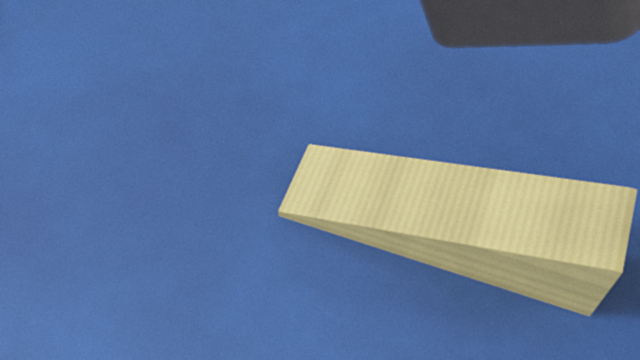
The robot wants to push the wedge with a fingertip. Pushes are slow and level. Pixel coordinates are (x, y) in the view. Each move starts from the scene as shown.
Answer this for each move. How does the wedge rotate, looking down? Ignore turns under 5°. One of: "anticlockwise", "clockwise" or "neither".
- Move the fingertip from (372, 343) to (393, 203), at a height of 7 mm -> clockwise
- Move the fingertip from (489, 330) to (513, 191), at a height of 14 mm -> anticlockwise
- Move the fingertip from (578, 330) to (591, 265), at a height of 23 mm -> anticlockwise
